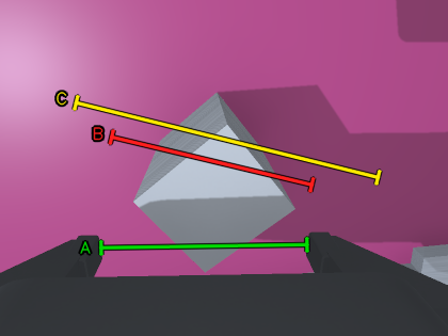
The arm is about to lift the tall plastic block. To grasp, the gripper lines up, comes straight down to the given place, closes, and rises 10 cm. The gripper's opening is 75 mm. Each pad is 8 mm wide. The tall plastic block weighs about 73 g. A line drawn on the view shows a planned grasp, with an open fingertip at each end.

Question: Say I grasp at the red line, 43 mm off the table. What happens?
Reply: It's held firmly, and lifts cleanly.
